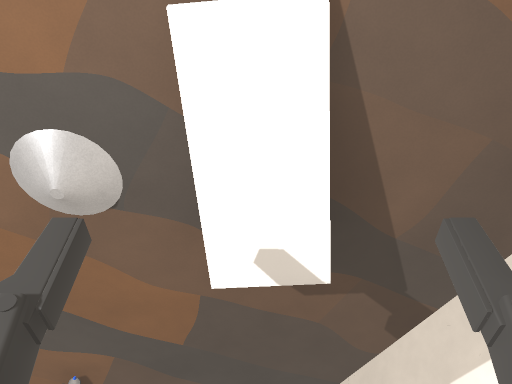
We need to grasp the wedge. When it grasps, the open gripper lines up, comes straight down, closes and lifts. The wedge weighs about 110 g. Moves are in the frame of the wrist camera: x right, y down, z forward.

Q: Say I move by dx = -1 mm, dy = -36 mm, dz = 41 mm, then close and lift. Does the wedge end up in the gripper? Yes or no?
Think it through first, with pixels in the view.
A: Open fingertips: (126, 129) and (390, 128)
Their height above the table: 12 mm
Way in: clear.
The fingers overlap it by 5 mm from their tips.
Width at the pads: 56 mm
Once gripped, the pads press on it about 5° from head-on.
Weight: about 110 g
Center of mass: (263, 186), 30 mm horizontally from the middle of where it's gripped
The pads can hold that.
Answer: Yes

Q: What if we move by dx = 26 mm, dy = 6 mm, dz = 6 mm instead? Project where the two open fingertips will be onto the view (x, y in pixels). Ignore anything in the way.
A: (177, 245) and (511, 246)
